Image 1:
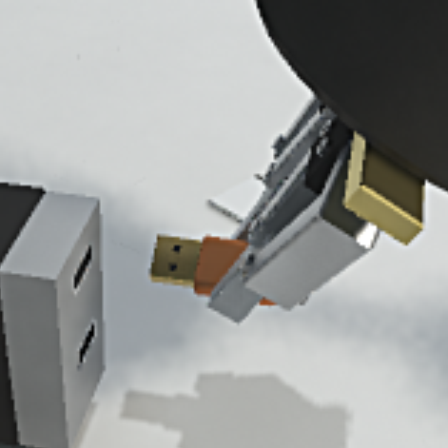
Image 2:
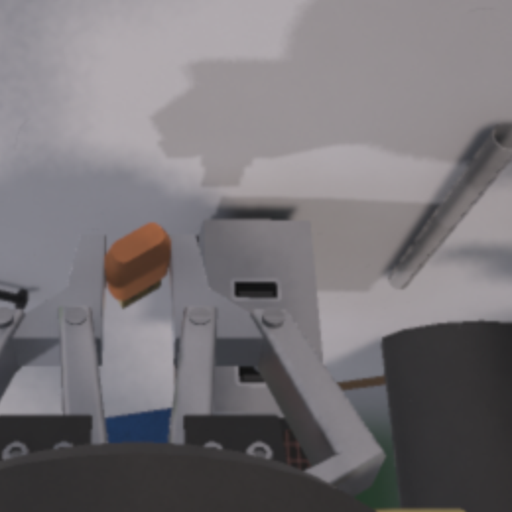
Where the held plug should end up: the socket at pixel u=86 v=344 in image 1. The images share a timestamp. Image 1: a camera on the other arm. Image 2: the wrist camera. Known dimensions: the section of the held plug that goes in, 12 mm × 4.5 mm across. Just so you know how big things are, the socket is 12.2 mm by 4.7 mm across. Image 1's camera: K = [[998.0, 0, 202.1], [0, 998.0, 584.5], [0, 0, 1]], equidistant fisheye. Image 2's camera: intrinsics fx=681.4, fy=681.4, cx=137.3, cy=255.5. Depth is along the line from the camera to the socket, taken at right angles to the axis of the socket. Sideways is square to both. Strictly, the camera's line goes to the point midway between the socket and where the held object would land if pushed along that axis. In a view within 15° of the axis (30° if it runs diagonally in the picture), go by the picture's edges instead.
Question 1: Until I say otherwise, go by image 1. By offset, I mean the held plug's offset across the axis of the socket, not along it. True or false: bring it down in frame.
True
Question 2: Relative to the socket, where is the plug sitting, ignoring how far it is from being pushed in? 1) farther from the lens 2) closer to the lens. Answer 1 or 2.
1
